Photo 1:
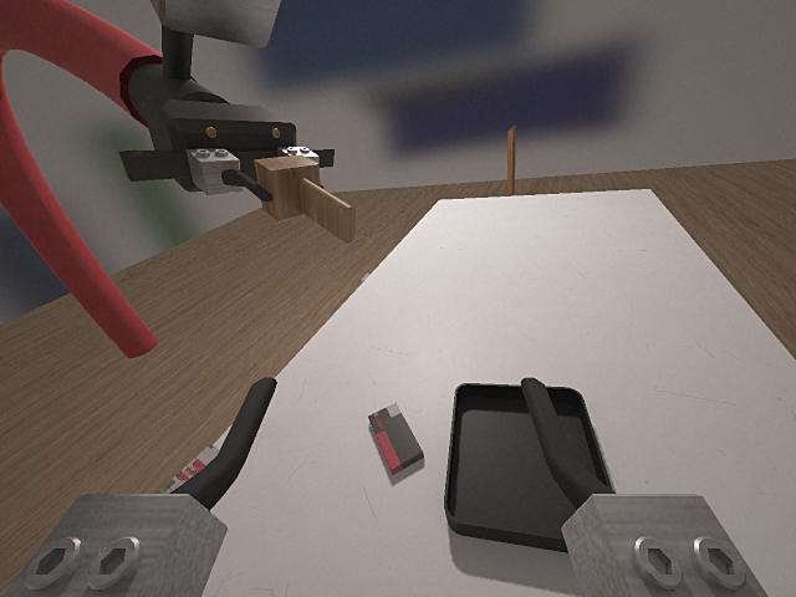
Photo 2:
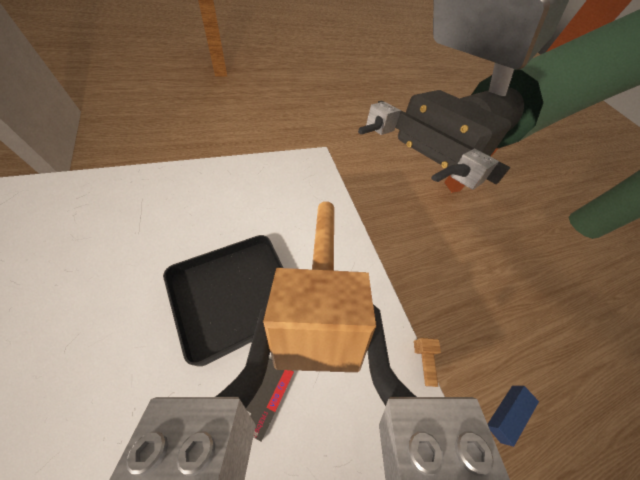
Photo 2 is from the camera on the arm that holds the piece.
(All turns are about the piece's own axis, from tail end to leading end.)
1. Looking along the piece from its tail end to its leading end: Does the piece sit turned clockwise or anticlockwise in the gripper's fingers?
clockwise
